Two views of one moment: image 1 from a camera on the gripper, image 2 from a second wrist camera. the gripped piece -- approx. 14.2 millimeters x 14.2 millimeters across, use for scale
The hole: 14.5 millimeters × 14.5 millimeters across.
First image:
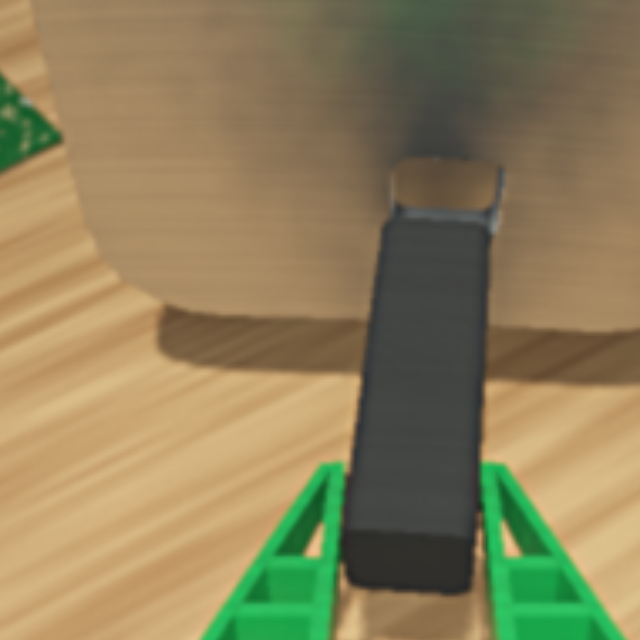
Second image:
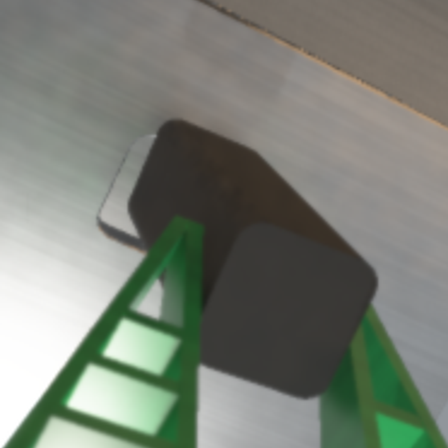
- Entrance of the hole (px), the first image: x=446, y=201
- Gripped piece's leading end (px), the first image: x=435, y=257
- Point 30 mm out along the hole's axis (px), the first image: x=447, y=375
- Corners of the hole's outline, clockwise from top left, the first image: x=393, y=157, x=506, y=163, x=494, y=242, x=390, y=237
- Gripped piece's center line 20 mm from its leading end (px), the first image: x=425, y=374
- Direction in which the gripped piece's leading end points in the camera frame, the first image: [0.08, -0.86, 0.50]
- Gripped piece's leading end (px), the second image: x=195, y=186
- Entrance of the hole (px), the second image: x=166, y=203
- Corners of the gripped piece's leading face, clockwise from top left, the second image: x=165, y=112, x=268, y=155, x=223, y=256, x=121, y=217
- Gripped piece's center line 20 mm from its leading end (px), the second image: x=227, y=231
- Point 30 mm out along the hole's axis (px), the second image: x=193, y=271
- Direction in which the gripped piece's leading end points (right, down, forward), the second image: [-0.23, -0.35, 0.91]
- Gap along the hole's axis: 6.3 mm
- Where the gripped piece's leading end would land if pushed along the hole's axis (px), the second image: x=189, y=175
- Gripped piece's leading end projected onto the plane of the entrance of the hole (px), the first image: x=435, y=225
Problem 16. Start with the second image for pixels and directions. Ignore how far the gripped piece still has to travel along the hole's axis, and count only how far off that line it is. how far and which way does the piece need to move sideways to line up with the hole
3.1 mm left
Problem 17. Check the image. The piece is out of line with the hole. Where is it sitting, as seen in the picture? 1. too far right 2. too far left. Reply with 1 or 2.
1
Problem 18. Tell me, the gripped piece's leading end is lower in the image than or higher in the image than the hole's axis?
Higher
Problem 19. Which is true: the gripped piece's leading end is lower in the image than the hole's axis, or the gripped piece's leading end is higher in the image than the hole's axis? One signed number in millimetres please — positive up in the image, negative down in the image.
+3.6
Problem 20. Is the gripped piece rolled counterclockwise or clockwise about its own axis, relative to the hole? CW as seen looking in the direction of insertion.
Counterclockwise
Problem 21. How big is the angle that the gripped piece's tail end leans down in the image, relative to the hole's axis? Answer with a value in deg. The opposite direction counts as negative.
+1
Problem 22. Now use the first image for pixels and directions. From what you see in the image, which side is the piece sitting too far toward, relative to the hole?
The left
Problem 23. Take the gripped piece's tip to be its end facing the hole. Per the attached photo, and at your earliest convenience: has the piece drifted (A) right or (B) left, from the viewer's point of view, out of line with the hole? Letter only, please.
B
